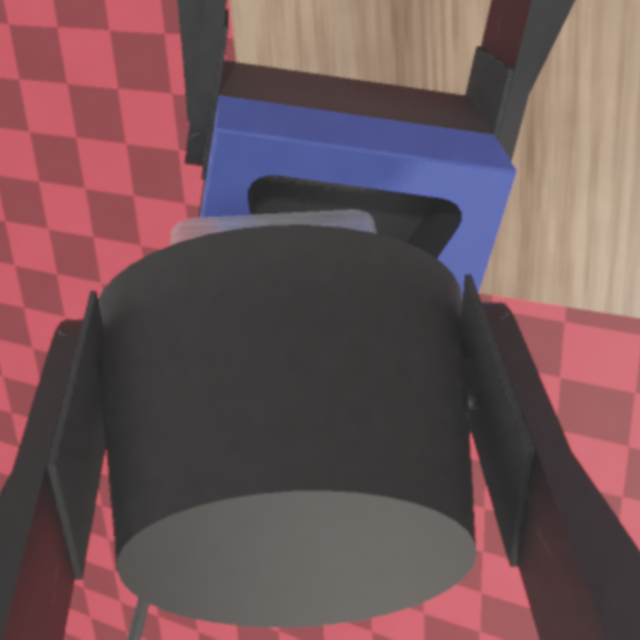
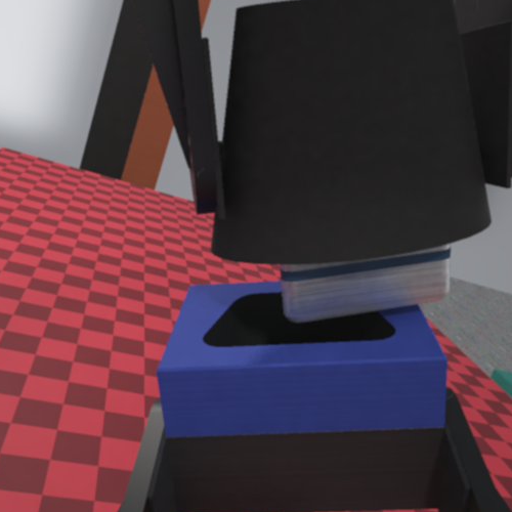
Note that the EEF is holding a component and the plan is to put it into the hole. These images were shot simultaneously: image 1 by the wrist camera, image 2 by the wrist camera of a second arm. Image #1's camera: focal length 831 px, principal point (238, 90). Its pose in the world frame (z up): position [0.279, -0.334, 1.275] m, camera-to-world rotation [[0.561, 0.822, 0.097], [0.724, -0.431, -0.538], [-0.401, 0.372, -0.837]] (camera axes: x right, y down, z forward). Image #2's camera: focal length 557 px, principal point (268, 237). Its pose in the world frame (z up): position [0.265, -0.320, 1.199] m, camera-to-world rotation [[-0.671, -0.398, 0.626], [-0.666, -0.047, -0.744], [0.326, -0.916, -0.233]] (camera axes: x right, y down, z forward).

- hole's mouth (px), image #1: (346, 245)
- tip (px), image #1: (274, 261)
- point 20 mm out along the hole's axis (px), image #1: (361, 320)
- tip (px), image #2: (355, 292)
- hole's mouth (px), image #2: (297, 315)
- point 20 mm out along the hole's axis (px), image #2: (292, 219)
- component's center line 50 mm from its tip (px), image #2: (346, 29)
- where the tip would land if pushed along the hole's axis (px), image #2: (355, 305)
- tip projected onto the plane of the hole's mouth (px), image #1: (273, 251)

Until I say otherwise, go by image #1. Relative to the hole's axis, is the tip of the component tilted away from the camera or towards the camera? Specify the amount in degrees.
towards, 1 deg

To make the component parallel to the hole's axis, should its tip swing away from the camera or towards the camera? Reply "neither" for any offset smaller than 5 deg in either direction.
neither

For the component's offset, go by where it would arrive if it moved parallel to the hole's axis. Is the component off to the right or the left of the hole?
It's off to the left.

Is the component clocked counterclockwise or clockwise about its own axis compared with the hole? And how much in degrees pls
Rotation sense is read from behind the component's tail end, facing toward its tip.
counterclockwise, 12 deg

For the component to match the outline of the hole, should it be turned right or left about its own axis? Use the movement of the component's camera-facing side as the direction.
right

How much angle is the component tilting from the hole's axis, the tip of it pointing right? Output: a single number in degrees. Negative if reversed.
-1

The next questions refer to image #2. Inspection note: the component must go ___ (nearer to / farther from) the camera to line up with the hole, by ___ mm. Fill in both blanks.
Nearer to, 3.8 mm

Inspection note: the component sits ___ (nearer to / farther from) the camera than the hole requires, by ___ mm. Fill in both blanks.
Farther from, 3.8 mm
